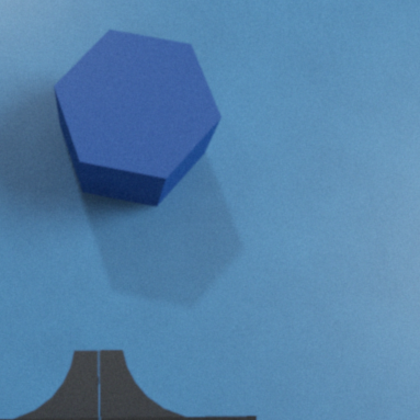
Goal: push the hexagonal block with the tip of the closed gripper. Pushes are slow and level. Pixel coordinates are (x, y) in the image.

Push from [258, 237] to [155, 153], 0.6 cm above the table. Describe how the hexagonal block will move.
It slides along with almost no turn.
